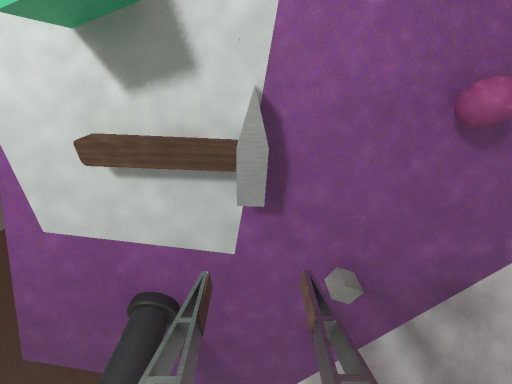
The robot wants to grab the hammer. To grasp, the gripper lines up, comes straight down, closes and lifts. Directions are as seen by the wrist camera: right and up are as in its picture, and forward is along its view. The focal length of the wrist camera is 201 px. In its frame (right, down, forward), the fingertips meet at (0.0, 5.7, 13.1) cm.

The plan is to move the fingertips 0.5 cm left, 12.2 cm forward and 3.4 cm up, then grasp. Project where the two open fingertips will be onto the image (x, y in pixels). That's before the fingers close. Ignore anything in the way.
(228, 210) and (275, 209)

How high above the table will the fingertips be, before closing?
1.3 cm

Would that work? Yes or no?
No

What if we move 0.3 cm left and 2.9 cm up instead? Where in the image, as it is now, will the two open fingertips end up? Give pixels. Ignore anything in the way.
(207, 235) and (297, 234)

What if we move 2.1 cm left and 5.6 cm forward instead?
(201, 253) and (265, 252)

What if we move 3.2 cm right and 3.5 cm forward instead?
(259, 260) and (331, 260)

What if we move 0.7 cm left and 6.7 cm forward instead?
(219, 249) and (278, 249)

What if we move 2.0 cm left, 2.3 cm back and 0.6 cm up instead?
(164, 286) and (274, 285)

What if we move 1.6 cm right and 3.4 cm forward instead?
(239, 261) and (311, 260)

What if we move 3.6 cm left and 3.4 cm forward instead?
(176, 261) and (248, 260)

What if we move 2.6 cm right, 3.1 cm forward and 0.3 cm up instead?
(252, 258) and (324, 257)
